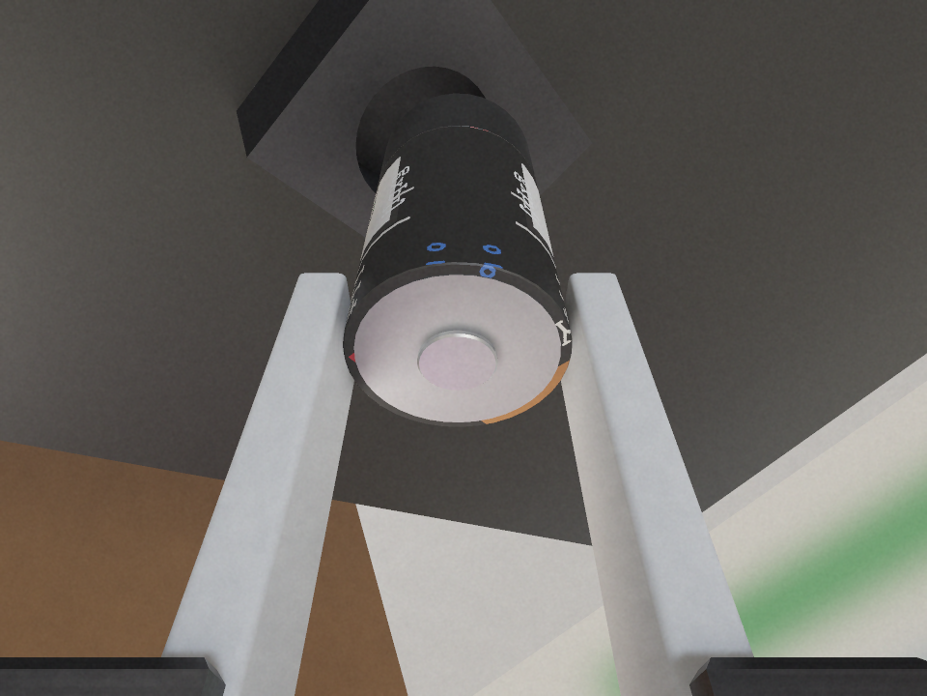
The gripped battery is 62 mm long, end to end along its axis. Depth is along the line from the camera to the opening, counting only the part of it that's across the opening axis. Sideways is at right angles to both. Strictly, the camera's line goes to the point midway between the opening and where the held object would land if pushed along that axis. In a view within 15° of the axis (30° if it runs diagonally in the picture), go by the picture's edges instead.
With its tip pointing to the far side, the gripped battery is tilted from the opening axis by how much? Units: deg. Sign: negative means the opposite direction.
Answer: 14
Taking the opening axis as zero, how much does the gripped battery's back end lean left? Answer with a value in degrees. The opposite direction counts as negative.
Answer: 16
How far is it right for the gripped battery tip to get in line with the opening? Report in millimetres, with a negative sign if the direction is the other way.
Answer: -1.9
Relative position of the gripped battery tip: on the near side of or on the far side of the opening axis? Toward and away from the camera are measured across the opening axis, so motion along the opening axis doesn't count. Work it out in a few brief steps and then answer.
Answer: Tip at (457, 168), opening at (427, 144)
Gap along the axis ≈ 10.6 mm
Pushed straight in, it lands at (441, 149)
Its miss has a component of 13.5 px to the far side
Scale that way ≈ 3.77 px/mm
Offset = 13.5 / 3.77 = 3.6 mm
=> far side
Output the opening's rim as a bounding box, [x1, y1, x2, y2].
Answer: [356, 66, 492, 209]
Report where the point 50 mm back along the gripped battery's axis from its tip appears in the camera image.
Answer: (457, 309)
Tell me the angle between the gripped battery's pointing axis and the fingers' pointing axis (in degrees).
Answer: 0°
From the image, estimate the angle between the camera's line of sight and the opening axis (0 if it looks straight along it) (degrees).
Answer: 30°
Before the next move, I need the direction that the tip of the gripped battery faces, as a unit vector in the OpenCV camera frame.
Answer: [0.00, -0.69, 0.73]
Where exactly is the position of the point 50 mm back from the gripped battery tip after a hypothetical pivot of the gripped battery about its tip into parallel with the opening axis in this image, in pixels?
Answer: (566, 301)
